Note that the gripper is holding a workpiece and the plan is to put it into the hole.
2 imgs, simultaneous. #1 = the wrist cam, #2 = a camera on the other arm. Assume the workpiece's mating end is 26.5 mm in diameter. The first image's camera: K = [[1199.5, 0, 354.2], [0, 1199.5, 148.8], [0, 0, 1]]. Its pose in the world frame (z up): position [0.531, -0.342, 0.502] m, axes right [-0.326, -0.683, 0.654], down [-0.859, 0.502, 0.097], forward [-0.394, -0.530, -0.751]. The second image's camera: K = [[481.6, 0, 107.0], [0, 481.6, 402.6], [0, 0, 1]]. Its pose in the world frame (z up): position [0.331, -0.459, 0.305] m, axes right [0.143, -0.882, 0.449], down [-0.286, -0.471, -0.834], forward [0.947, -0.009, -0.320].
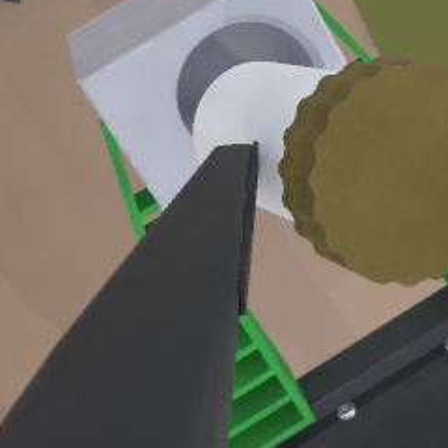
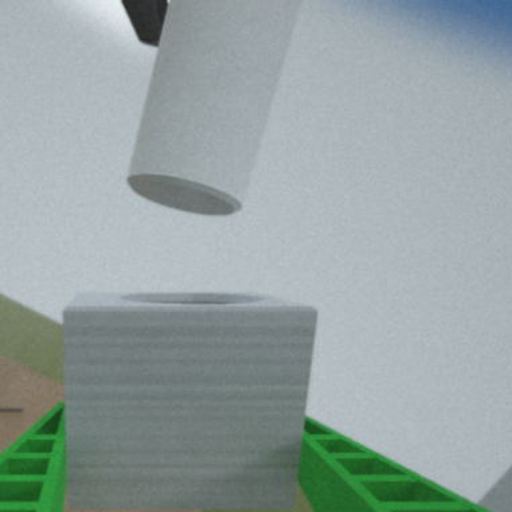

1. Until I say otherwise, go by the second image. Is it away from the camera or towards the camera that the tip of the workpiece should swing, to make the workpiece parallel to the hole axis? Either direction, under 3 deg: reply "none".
Away
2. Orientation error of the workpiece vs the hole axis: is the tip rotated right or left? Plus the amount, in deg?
Left, 13 deg
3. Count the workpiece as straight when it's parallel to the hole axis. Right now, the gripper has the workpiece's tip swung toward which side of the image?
Left
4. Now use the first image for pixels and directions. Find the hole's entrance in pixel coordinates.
(249, 94)
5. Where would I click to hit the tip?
(257, 130)
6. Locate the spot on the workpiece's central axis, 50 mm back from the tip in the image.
(374, 163)
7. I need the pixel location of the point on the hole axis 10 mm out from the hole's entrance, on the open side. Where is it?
(259, 108)
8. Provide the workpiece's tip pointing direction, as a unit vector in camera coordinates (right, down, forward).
[-0.43, -0.12, 0.89]
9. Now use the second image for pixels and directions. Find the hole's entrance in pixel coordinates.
(190, 297)
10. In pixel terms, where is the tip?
(182, 199)
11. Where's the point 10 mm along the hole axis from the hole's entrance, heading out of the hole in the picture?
(192, 253)
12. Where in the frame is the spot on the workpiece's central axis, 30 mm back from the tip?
(221, 53)
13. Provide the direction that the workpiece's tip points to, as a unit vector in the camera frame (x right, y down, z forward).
[-0.24, 0.95, 0.21]
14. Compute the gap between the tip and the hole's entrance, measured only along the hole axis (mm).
22 mm
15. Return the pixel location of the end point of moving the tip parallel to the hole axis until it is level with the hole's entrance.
(178, 297)
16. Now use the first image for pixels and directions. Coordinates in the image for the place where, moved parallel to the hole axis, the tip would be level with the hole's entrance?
(237, 99)
